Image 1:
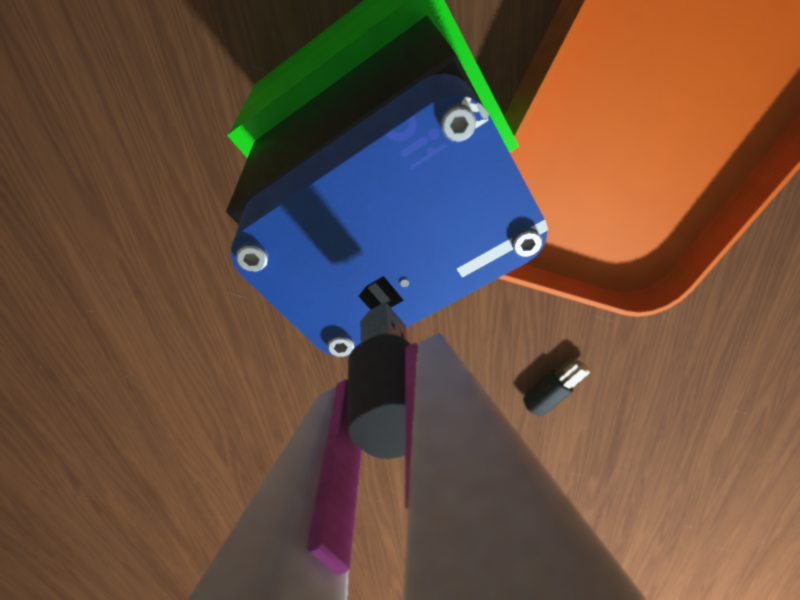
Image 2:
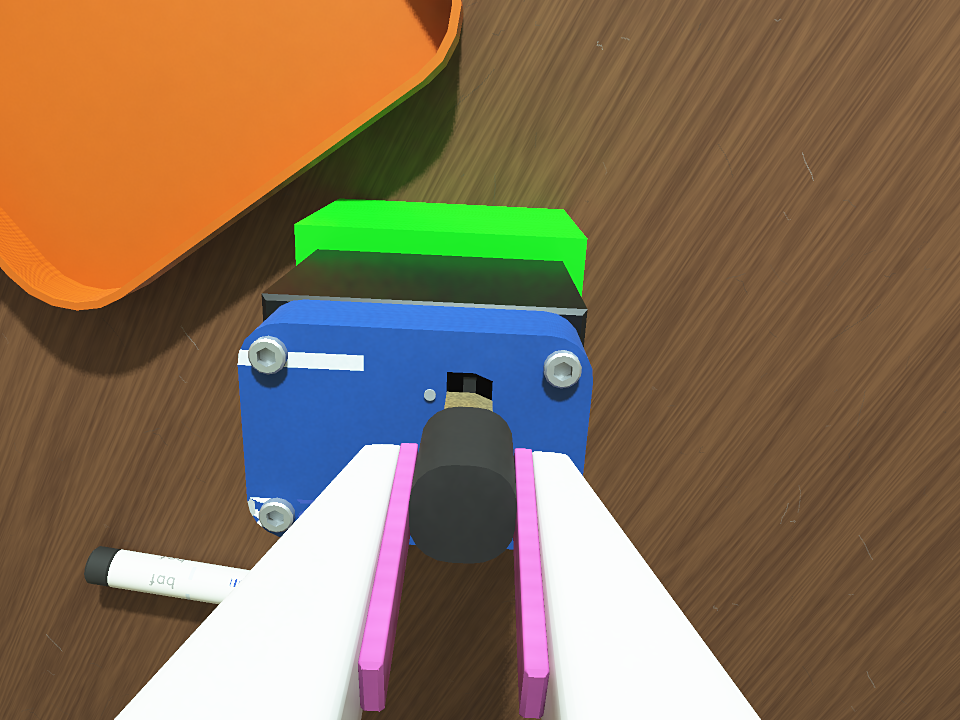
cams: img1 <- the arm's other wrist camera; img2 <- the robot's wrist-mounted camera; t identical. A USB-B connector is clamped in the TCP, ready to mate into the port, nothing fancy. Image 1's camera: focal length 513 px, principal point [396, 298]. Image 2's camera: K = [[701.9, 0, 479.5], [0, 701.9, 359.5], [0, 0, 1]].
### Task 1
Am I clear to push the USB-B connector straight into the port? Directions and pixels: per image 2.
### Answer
Yes. It's lined up and straight, so guide it straight in.
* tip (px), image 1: [381, 320]
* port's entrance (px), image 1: [379, 296]
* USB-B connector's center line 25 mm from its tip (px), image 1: [389, 411]
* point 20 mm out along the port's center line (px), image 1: [384, 357]
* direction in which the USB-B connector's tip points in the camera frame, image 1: [-0.08, -0.60, 0.80]
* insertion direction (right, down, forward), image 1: [-0.07, -0.60, 0.80]
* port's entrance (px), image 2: [469, 396]
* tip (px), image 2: [468, 415]
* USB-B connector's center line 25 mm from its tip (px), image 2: [463, 495]
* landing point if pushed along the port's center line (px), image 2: [470, 395]
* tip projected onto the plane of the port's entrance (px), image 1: [379, 297]

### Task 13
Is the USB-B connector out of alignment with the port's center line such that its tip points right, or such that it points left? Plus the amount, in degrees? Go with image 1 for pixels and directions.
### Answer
0°

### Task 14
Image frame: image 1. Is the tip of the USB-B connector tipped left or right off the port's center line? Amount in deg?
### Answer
0°
